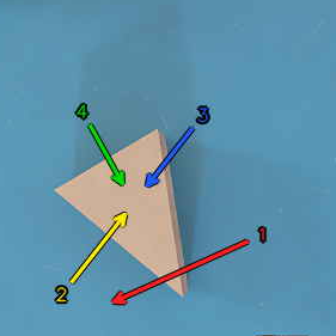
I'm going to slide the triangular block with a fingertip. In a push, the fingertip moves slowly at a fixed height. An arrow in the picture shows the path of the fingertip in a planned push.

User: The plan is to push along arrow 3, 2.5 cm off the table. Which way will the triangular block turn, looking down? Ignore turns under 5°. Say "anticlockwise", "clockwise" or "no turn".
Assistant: anticlockwise
